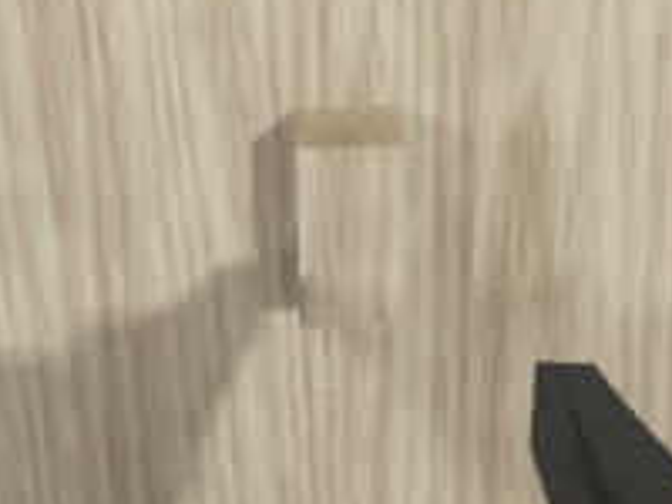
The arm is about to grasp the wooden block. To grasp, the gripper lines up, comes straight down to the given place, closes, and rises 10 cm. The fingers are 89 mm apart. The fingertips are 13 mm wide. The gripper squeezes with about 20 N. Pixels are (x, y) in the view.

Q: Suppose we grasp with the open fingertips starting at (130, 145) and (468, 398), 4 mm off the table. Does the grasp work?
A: No
